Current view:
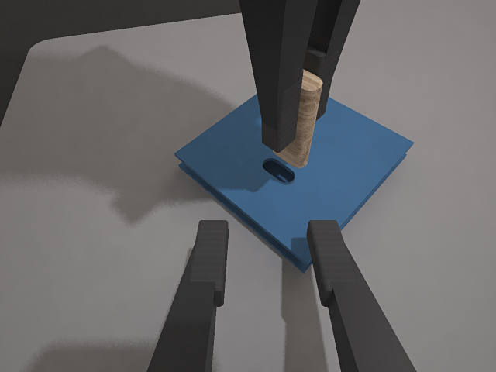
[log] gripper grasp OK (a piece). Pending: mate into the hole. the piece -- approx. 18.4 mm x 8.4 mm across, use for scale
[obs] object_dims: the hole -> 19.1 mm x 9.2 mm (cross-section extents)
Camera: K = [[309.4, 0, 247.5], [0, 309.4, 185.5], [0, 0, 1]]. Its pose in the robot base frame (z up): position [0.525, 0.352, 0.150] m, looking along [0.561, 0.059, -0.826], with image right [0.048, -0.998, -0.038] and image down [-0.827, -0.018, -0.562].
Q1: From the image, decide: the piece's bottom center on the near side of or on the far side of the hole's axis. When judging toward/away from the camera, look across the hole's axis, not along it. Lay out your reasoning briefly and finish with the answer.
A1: Bottom at (289, 156), hole at (278, 169)
Gap along the axis ≈ 15.7 mm
Pushed straight in, it lands at (287, 176)
Its miss has a component of 5.4 px to the near side
Scale that way ≈ 1.57 px/mm
Offset = 5.4 / 1.57 = 3.4 mm
Final answer: near side
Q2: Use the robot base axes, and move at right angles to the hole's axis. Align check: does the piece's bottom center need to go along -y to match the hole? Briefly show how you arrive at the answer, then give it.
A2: Move right ≈ -4.9 mm, along [-0.09, -1.00, 0.00]
Move to the far side ≈ 3.4 mm, along [1.00, -0.09, 0.00]
y: -4.9 × -1.0 + 3.4 × -0.09 = 4.6 mm
Final answer: no
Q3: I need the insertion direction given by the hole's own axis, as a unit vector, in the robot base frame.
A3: [0.00, 0.00, -1.00]
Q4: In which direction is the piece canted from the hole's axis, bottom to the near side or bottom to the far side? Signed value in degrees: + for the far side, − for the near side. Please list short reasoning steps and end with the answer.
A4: Bottom at (289, 156)
10 mm back along its center line: (291, 141)
If it were straight, that would be at (291, 141)
The difference has a component of 0.0 px to the near side
At about 1.7 px/mm, that's 0.0 / 1.7 = 0.0 mm
Its top leans asin(0.0 / 10) = 0° that way
Final answer: 0
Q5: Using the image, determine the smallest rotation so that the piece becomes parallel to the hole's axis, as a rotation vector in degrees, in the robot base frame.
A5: [0, 0, 0]
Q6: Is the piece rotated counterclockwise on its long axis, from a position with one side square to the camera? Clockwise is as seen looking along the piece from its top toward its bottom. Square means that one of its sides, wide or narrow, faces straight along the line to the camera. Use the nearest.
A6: no
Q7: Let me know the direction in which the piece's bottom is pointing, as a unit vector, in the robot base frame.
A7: [0.00, 0.00, -1.00]
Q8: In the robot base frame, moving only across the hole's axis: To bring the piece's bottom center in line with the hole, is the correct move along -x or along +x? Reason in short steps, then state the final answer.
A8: Move right ≈ -4.9 mm, along [-0.09, -1.00, 0.00]
Move to the far side ≈ 3.4 mm, along [1.00, -0.09, 0.00]
x: -4.9 × -0.09 + 3.4 × 1.0 = 3.8 mm
Final answer: +x
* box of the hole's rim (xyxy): [262, 158, 294, 182]
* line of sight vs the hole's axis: 37°
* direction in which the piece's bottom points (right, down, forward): [0.04, 0.56, 0.83]
